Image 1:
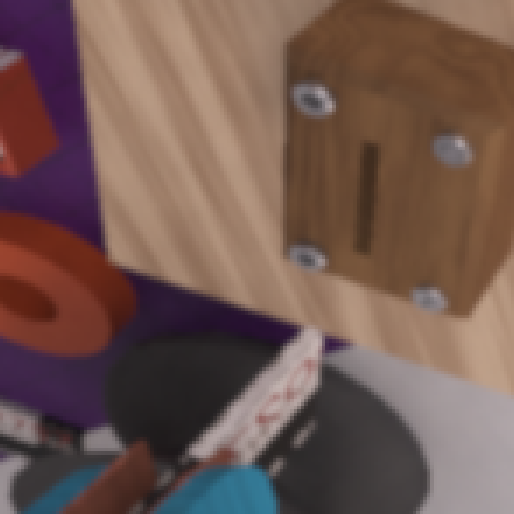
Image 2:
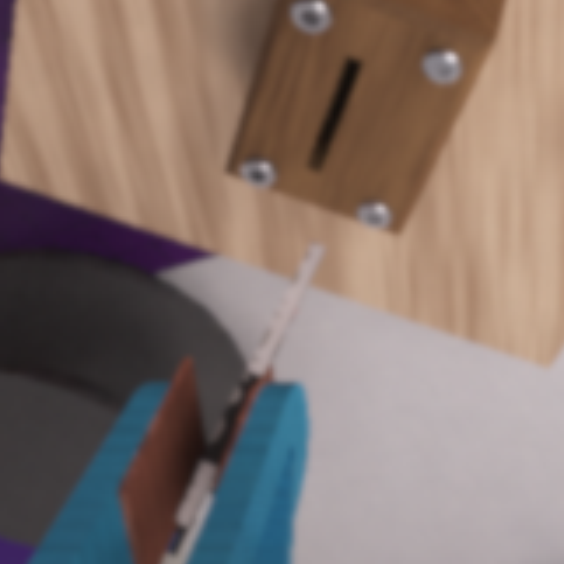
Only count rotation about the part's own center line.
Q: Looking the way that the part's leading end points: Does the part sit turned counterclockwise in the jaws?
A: No

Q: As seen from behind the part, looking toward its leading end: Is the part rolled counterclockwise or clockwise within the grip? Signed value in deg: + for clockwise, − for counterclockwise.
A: 25

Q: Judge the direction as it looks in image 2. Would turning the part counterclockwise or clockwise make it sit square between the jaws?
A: Counterclockwise

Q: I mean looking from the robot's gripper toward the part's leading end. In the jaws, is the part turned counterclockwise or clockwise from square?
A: Clockwise
